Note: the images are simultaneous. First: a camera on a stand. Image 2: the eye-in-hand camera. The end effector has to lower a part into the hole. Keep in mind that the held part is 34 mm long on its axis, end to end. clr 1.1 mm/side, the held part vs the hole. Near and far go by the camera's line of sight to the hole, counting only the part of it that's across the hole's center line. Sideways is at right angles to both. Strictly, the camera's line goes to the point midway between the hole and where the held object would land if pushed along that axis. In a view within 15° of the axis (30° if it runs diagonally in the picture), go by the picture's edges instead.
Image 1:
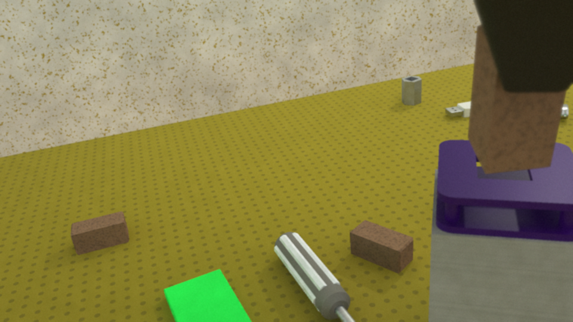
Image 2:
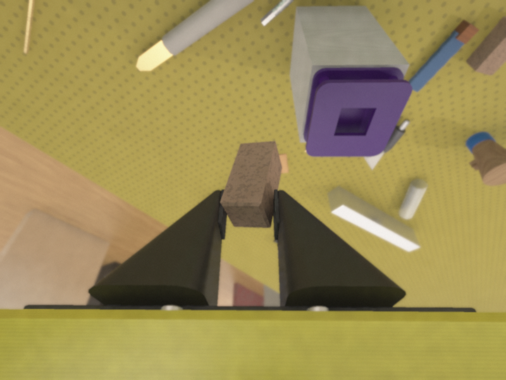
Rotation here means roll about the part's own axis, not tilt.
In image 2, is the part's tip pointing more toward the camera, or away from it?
away
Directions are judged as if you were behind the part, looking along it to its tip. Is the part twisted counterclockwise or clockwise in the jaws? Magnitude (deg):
counterclockwise, 15 degrees
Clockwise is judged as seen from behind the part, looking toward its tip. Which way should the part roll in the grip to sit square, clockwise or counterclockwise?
clockwise
